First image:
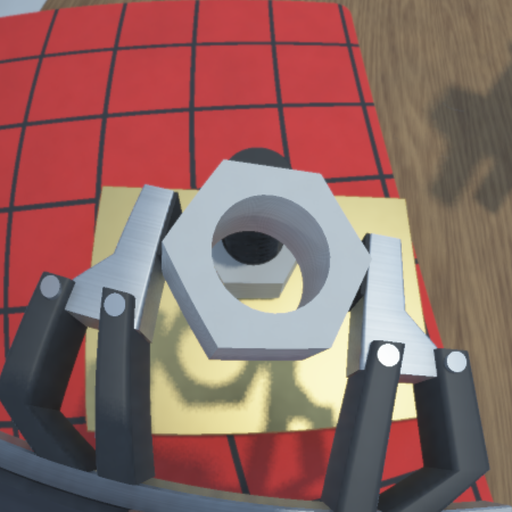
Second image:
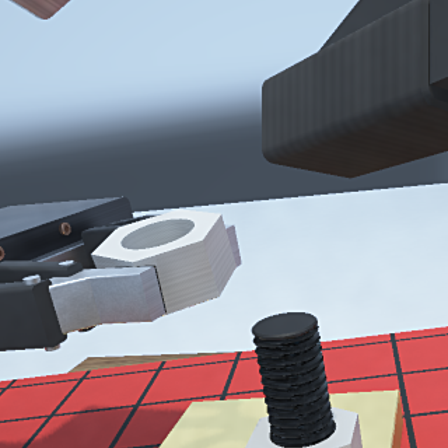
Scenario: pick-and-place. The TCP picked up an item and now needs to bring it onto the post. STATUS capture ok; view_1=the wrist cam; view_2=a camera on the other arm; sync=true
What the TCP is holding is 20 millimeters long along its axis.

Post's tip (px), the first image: (258, 178)
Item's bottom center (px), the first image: (253, 279)
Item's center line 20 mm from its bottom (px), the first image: (272, 252)
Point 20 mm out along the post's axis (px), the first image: (263, 140)
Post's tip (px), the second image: (284, 323)
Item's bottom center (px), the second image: (176, 287)
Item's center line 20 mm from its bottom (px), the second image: (158, 234)
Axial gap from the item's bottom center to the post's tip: 15.4 mm
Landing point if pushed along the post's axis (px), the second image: (185, 328)
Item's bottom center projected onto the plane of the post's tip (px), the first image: (252, 297)
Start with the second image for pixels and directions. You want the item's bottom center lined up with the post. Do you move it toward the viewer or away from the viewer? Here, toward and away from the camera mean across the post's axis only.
Toward
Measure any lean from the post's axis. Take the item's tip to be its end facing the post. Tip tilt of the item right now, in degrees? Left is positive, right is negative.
-4.8°
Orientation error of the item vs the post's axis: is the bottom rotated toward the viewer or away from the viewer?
Away
